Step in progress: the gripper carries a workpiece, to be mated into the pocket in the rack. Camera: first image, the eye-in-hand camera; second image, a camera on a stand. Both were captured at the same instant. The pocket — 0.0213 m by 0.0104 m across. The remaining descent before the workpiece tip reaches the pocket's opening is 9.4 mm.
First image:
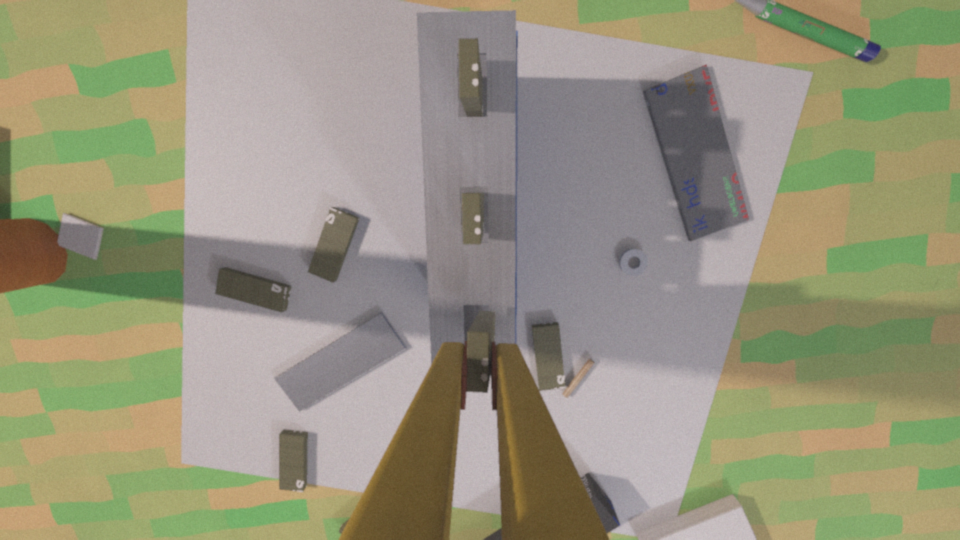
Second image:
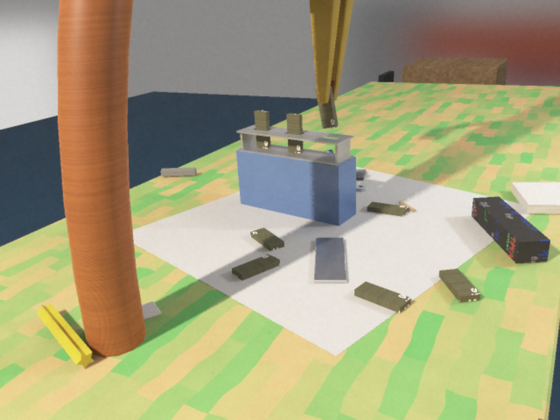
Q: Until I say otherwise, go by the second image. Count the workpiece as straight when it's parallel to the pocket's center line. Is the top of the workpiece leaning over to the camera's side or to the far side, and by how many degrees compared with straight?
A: To the far side, 3 degrees.

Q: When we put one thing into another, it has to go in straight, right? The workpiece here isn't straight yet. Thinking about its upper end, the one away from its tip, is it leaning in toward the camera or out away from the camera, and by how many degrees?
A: Out away from the camera, 3 degrees.

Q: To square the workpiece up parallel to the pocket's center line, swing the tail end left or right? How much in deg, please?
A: 9° right

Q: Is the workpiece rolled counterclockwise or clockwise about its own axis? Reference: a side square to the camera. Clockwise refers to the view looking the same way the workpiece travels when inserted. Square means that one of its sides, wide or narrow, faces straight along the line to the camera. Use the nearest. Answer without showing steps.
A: Clockwise

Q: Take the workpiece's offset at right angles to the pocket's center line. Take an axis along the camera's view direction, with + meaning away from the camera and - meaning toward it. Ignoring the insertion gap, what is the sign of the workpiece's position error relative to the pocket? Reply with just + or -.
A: +

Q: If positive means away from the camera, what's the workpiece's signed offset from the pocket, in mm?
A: +4.9 mm

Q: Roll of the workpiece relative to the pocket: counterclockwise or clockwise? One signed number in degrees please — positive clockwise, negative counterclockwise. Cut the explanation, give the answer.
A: 2

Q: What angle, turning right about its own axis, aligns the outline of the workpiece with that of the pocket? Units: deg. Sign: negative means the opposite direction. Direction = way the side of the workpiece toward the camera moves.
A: 2
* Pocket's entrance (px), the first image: [476, 330]
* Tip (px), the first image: [487, 332]
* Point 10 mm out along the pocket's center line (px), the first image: [475, 339]
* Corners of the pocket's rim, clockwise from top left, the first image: [463, 304], [489, 304], [489, 354], [464, 354]
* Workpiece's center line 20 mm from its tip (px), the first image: [483, 344]
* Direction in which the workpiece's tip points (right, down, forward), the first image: [0.06, -0.04, 1.00]
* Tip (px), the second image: [330, 127]
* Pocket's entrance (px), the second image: [330, 137]
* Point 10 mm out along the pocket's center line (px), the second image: [330, 128]
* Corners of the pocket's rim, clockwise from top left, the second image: [319, 137], [324, 135], [341, 137], [336, 139]
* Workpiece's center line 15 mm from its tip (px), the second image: [328, 113]
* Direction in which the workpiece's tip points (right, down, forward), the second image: [0.21, 0.93, 0.31]
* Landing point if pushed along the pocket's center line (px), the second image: [330, 136]
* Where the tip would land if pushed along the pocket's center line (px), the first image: [487, 324]
